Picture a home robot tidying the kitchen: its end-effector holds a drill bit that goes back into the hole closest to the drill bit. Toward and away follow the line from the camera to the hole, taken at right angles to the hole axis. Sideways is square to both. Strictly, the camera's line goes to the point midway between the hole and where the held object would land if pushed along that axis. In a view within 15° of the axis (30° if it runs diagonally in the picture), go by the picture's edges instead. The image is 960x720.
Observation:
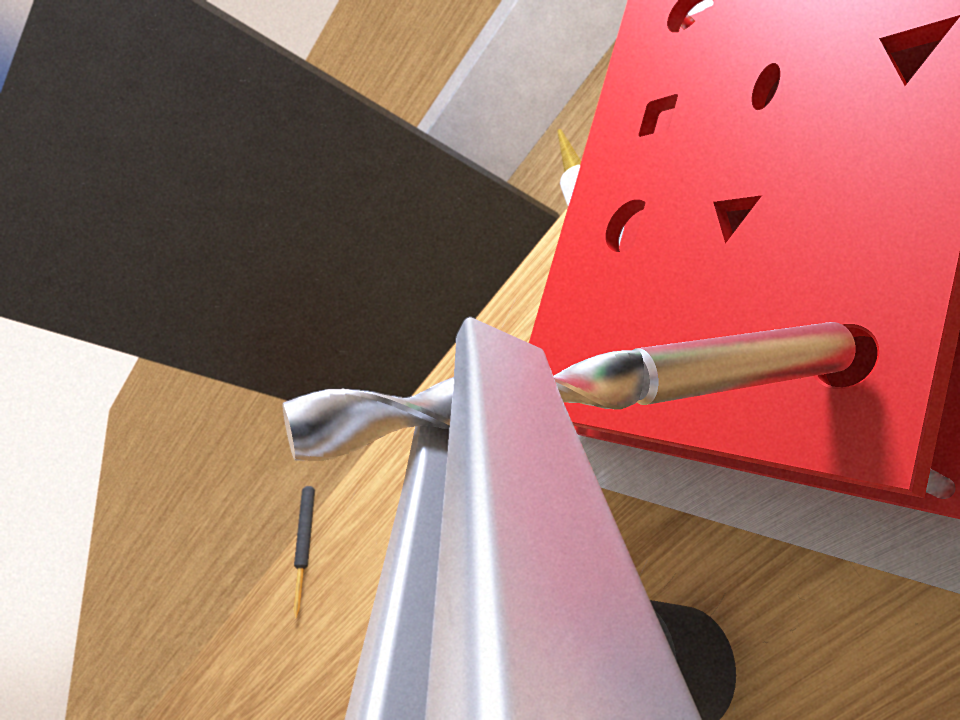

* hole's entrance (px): [842, 356]
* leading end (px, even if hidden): [837, 346]
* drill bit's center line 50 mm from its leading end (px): [647, 375]
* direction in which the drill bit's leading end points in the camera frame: [0.92, -0.12, 0.38]
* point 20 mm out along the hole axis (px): [797, 326]
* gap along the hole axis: 3.9 mm
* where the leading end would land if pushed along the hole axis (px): [845, 351]
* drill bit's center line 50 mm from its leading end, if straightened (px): [704, 258]
